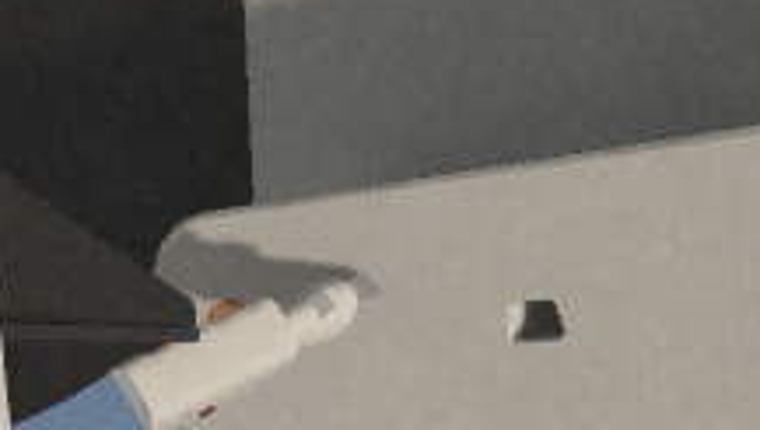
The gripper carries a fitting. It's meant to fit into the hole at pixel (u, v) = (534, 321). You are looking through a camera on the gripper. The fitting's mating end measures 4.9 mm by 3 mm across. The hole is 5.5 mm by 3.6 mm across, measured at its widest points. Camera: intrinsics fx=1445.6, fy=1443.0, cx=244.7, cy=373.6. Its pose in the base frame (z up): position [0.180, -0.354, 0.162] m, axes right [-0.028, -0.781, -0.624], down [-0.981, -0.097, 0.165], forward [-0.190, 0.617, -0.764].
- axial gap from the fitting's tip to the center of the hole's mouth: 0.7 mm
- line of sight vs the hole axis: 29°
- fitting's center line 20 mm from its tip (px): [224, 360]
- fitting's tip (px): [361, 292]
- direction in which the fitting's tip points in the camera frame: [0.64, -0.33, 0.70]
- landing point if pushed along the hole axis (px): [366, 291]

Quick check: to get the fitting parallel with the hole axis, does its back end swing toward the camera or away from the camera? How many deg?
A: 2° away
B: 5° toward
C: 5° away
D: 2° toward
B

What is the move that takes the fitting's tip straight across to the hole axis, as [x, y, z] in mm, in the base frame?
[-1.5, -17.6, 0.0]

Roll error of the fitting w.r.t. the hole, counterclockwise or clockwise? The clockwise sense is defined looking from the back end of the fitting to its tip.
counterclockwise

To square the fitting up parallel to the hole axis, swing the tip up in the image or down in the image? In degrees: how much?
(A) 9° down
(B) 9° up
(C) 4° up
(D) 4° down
A

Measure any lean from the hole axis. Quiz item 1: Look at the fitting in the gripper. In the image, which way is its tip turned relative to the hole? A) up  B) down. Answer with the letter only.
A

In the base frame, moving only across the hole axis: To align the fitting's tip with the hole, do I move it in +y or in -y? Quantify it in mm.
17.6 mm -y

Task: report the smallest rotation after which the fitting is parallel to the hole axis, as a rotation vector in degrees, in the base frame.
[2, 10, 0]

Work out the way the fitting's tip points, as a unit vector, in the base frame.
[0.17, -0.03, -0.98]

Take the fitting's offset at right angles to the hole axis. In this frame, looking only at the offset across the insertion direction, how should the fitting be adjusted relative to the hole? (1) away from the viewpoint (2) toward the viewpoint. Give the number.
2
